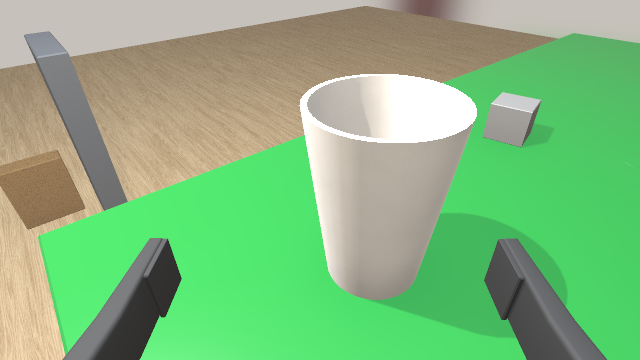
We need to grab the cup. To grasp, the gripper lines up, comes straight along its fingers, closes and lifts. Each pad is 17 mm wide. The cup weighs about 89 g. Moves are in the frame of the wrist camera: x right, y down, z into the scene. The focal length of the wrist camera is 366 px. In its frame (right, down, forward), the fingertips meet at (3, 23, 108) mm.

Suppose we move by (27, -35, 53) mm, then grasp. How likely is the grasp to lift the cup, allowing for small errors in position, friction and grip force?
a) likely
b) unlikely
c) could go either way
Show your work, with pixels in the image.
Open fingertips: (282, 154) and (494, 153)
Their height above the table: 104 mm
Way in: clear.
The fingers overlap it by 10 mm from their tips.
They meet a corner or a slope.
That's too steep for friction to hold.
Answer: b

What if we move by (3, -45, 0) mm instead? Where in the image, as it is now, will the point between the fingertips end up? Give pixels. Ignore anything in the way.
(341, 107)

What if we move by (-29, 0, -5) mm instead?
(228, 263)

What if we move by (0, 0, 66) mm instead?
(326, 229)

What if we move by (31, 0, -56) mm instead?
(560, 345)
